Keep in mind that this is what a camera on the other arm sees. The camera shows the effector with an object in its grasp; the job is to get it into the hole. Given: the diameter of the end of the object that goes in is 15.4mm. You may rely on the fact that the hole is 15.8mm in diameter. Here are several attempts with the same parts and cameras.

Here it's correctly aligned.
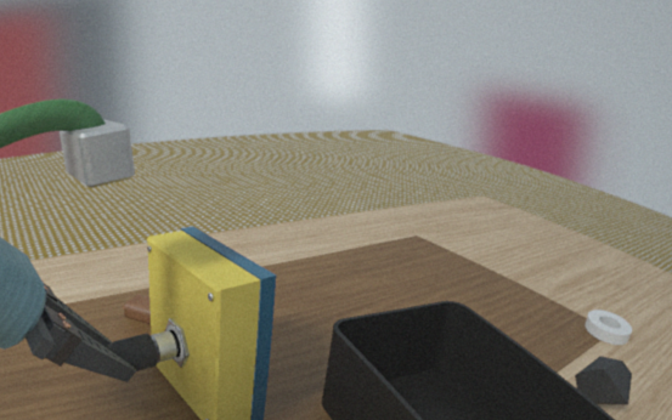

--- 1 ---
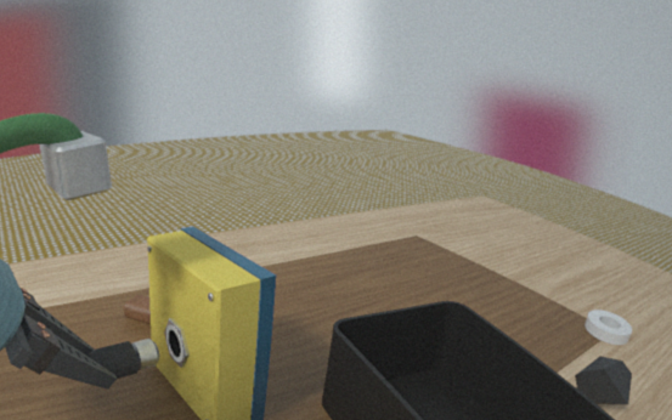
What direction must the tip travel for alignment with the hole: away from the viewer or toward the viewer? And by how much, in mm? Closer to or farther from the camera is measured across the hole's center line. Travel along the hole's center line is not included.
Toward, 7.6 mm
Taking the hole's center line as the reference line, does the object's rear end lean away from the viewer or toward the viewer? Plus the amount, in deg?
0 degrees
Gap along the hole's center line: 8.9 mm

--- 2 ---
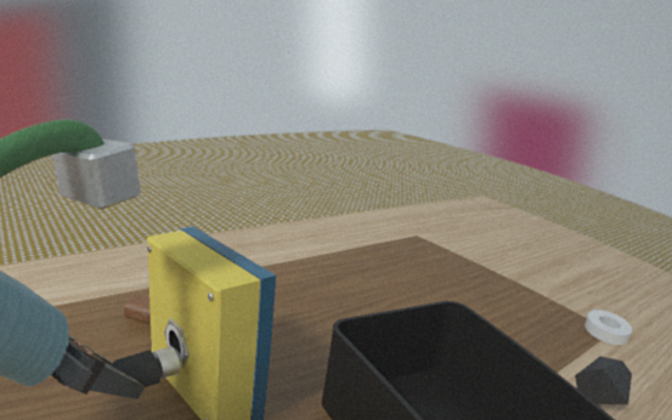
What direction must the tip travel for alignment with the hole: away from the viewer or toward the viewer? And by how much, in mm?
Away, 2.9 mm
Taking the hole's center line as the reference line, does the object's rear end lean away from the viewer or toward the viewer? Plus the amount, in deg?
Away, 5 degrees
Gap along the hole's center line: 1.3 mm

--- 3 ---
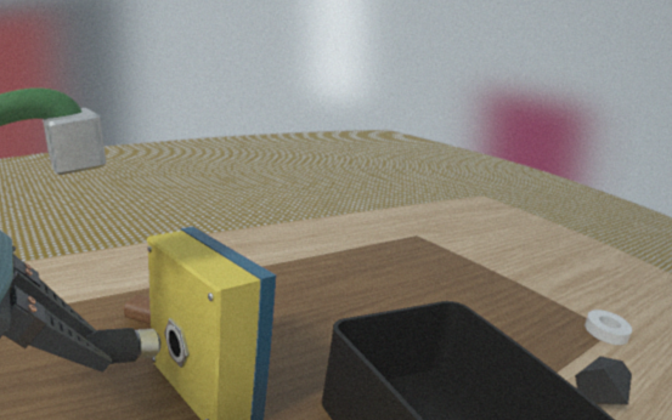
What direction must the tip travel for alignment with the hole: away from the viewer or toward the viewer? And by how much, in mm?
Toward, 2.8 mm
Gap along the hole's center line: 8.5 mm

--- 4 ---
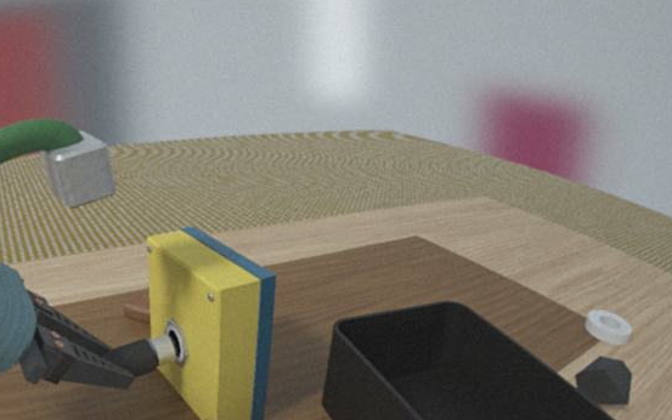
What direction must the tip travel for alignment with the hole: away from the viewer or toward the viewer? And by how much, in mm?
Toward, 1.0 mm
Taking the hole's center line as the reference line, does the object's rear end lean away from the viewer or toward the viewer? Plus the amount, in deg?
Away, 4 degrees
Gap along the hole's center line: 0.8 mm
